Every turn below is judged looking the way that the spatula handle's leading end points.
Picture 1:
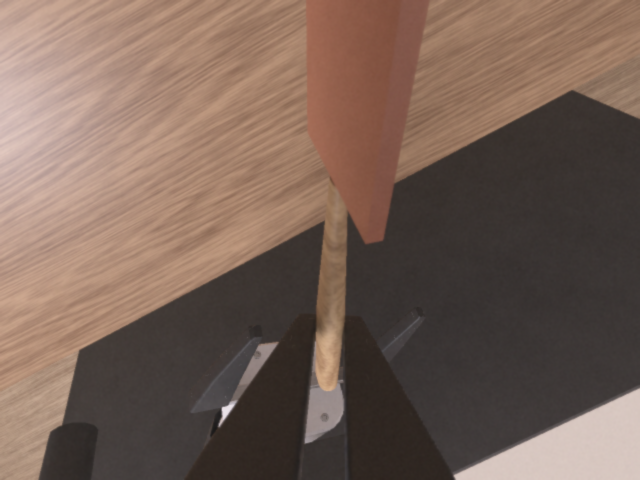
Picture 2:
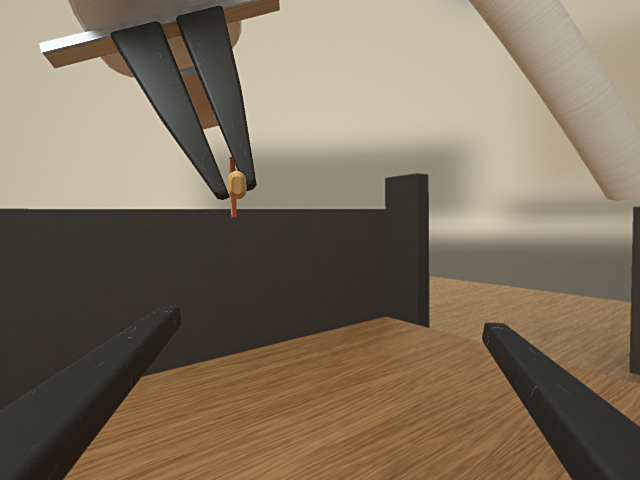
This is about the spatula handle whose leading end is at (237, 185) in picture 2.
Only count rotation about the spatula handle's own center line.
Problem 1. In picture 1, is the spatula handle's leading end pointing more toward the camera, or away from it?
away

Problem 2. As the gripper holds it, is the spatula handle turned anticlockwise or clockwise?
anticlockwise
